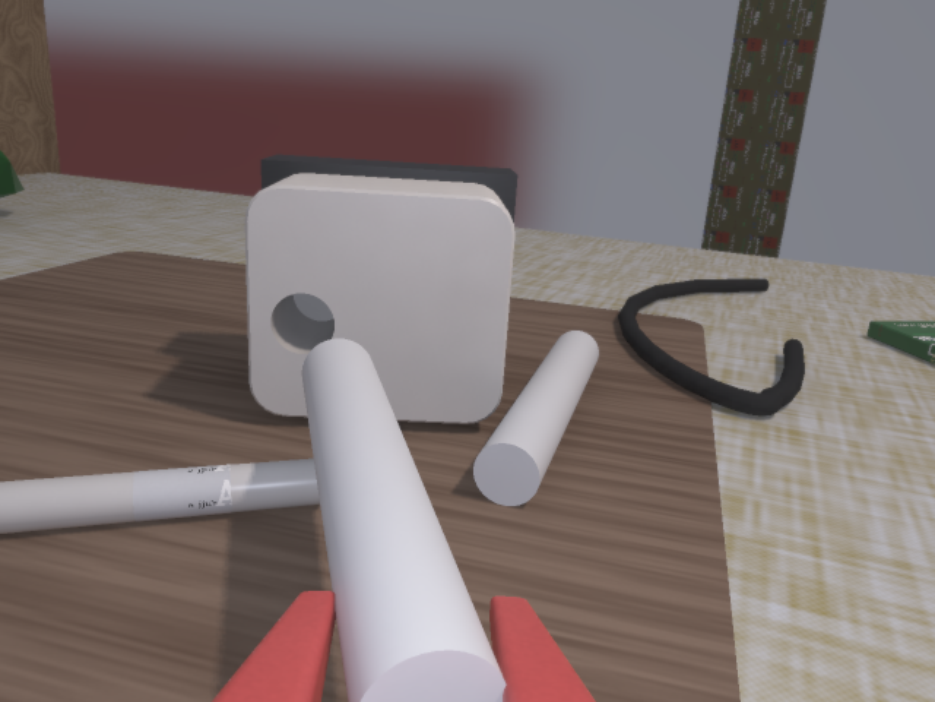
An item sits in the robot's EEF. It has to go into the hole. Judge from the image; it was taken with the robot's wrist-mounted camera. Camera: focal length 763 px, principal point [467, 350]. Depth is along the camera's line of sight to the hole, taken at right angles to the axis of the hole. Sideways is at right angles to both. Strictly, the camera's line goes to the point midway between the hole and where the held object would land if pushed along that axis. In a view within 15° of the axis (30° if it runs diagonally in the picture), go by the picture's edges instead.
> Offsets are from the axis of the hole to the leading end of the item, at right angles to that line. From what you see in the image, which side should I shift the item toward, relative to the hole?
The left
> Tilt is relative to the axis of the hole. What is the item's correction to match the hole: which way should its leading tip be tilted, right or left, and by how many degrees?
Right, 11 degrees
